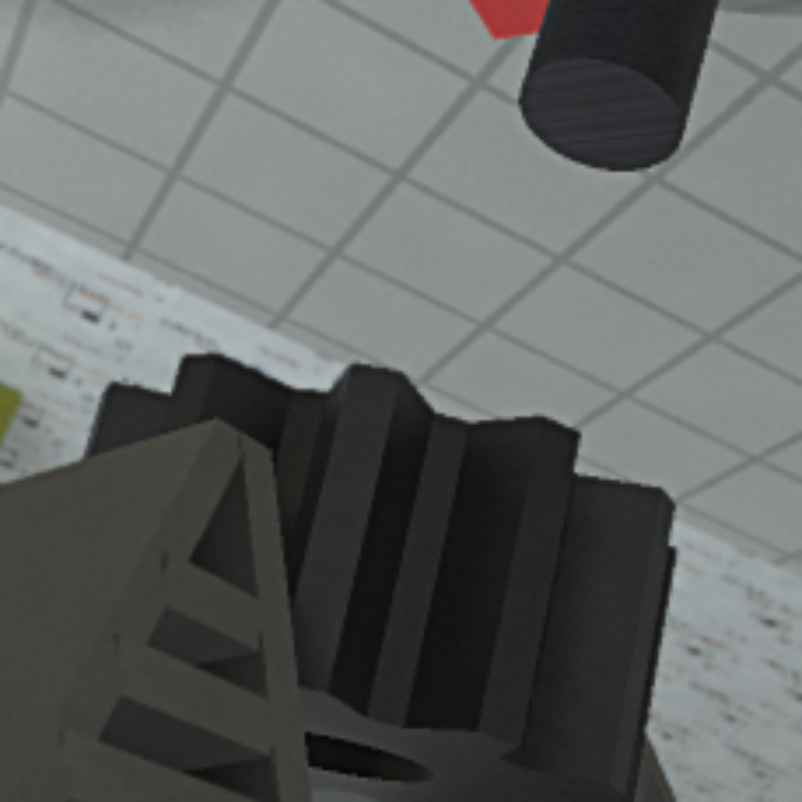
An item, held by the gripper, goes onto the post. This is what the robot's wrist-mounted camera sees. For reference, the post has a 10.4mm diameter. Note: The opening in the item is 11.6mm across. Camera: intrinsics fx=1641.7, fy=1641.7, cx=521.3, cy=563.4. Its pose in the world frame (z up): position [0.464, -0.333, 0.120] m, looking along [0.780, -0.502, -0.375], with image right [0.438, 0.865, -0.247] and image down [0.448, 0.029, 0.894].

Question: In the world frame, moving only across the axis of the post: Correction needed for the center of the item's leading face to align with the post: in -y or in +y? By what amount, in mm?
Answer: 7 mm +y
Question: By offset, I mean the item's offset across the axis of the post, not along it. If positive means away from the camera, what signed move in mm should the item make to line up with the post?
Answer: -4 mm
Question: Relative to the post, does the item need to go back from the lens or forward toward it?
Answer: Forward toward the lens, 4 mm.
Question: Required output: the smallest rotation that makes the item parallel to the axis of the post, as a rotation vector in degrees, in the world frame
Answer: [0, -6, 0]
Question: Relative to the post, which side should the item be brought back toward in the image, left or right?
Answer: Right
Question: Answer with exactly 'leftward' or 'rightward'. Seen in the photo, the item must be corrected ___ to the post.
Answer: rightward
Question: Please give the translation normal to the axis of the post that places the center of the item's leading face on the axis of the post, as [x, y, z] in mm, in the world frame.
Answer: [0.3, 6.6, 0.0]
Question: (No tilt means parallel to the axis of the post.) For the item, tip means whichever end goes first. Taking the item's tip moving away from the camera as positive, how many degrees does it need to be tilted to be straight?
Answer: 5°
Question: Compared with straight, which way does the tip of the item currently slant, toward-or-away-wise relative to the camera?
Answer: Toward the camera
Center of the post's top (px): (600, 117)
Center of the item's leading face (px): (392, 485)
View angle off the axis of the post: 53°
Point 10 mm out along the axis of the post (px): (561, 252)
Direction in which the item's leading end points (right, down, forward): [0.19, -0.94, 0.29]
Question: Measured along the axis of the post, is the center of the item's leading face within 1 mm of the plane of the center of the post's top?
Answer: No
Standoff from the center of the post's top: 26 mm
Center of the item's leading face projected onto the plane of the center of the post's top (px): (505, 125)
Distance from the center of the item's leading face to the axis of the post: 7 mm
